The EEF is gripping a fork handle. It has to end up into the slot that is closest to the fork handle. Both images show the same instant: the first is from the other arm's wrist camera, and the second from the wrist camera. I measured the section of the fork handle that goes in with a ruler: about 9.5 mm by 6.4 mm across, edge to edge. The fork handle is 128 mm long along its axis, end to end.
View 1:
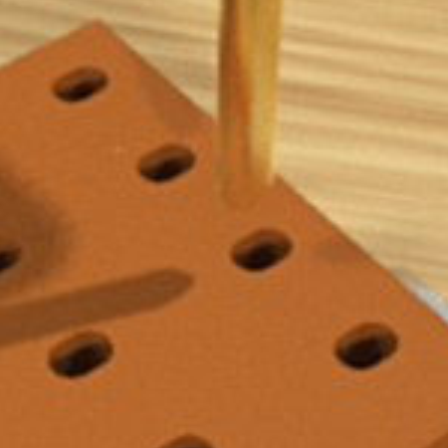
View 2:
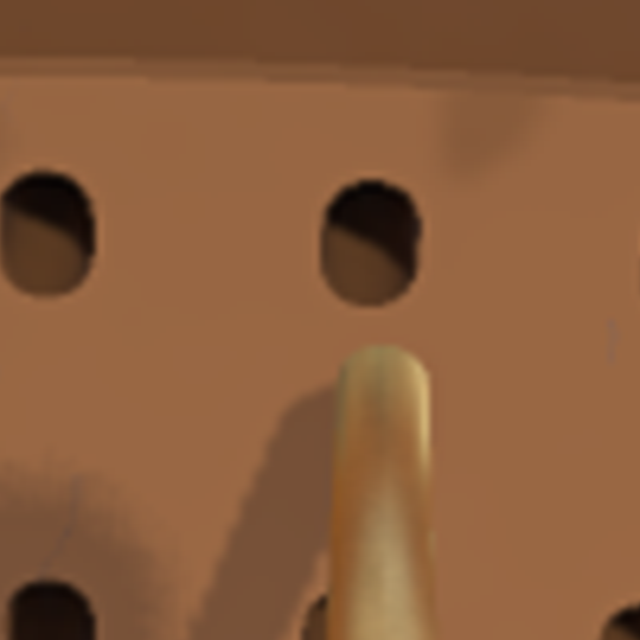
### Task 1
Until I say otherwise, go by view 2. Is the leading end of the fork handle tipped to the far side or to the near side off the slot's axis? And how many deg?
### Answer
0 deg

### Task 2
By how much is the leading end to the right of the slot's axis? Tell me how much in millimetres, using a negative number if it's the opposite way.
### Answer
0

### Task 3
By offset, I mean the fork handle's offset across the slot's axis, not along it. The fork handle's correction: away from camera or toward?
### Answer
Toward the camera.

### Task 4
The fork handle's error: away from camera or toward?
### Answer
Away from the camera.

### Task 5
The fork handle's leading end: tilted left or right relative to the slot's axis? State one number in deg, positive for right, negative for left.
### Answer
1
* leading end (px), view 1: [243, 199]
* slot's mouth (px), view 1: [261, 249]
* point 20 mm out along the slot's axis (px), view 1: [268, 160]
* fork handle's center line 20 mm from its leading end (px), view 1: [247, 100]
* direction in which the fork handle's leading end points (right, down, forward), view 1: [0.03, 0.70, 0.71]
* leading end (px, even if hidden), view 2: [381, 383]
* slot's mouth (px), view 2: [370, 243]
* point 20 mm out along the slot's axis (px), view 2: [377, 342]
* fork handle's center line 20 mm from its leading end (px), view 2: [381, 506]
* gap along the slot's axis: 15 mm
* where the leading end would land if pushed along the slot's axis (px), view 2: [376, 305]
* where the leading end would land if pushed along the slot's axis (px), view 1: [239, 266]
